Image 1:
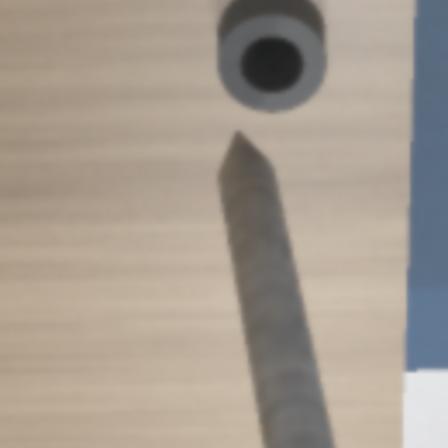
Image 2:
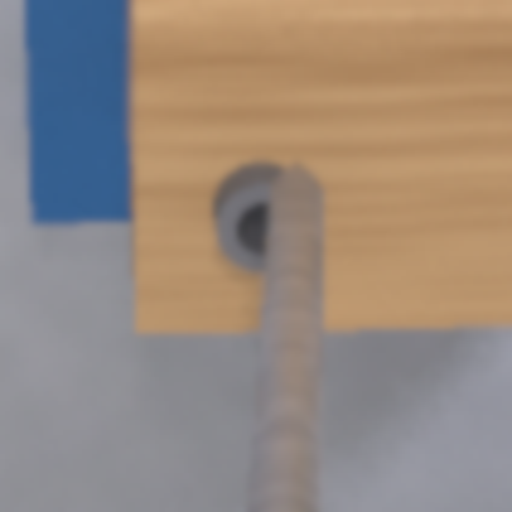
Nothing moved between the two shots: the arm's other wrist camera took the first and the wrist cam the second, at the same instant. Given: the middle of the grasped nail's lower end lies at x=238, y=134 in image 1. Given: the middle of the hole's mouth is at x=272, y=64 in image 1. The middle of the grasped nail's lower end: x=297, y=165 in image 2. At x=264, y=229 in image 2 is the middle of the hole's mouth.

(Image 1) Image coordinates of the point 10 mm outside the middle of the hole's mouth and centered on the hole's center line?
x=273, y=148

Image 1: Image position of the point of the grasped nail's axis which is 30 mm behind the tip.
x=296, y=434

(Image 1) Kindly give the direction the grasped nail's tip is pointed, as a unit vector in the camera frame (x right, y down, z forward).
[-0.10, -0.56, 0.82]

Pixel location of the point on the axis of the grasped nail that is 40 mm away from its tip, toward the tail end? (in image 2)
x=285, y=465

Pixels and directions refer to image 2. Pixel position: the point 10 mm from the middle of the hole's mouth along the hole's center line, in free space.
x=276, y=291

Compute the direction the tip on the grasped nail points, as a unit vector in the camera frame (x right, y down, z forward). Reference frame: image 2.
[0.10, -0.35, 0.93]

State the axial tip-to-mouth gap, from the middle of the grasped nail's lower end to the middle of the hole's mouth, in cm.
0.02 cm

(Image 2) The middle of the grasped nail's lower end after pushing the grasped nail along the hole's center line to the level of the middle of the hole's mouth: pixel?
x=297, y=164

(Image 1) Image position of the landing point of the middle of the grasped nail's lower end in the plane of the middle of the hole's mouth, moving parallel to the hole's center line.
x=238, y=133

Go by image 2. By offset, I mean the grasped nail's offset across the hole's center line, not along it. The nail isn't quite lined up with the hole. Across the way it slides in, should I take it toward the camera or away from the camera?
away

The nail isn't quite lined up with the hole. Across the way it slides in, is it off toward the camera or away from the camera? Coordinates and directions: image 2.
toward

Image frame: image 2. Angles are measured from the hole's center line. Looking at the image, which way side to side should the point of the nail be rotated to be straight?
Left

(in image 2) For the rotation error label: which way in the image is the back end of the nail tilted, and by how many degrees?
Left, 6°
